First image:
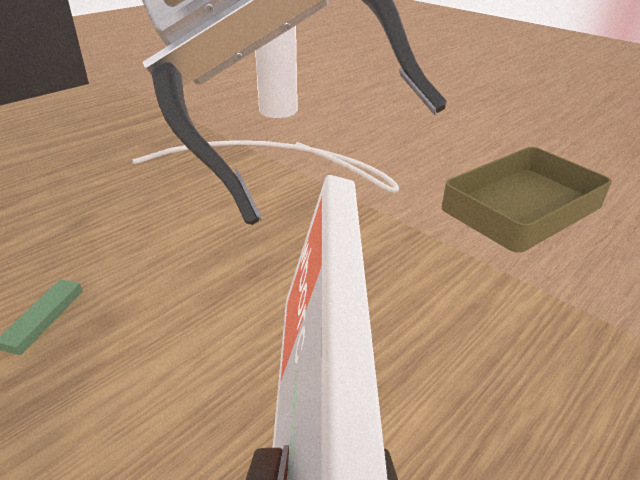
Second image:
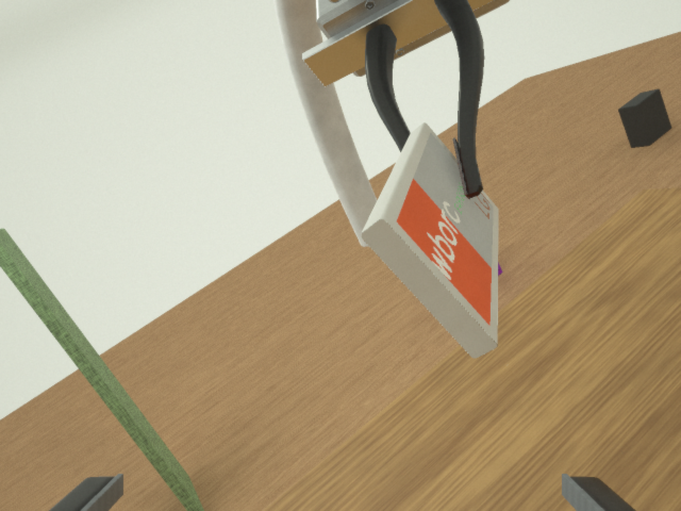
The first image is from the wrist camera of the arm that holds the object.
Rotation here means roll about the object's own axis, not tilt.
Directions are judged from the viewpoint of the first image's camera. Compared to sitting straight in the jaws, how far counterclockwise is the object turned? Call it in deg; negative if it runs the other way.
-16
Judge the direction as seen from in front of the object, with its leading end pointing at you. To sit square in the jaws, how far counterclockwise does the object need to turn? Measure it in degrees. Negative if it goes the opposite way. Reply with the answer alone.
-16
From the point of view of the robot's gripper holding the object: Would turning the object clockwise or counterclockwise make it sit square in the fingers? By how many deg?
Counterclockwise, 16°
